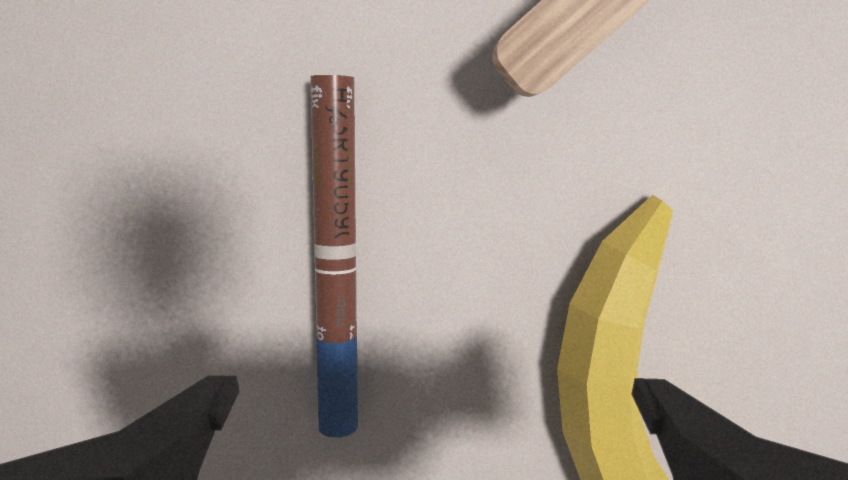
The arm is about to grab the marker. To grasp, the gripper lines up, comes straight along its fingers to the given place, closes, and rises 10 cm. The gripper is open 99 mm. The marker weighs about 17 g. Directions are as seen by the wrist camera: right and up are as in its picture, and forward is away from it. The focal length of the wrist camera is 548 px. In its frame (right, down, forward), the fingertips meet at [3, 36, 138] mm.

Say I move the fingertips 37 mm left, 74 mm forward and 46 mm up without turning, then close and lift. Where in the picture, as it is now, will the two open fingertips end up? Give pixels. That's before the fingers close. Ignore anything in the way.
[208, 214] and [462, 214]

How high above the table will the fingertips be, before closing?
7 mm

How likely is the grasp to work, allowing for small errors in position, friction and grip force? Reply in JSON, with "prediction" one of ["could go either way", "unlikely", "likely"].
{"prediction": "likely"}

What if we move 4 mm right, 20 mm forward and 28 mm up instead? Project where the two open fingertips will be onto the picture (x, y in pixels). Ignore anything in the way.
[275, 268] and [618, 269]

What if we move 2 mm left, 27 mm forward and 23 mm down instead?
[262, 433] and [590, 436]

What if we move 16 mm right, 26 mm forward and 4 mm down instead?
[321, 372] and [651, 374]

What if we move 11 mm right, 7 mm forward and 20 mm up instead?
[287, 301] and [663, 303]

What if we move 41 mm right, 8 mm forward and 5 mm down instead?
[401, 392] and [776, 395]

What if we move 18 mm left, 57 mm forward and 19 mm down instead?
[242, 394] and [519, 396]
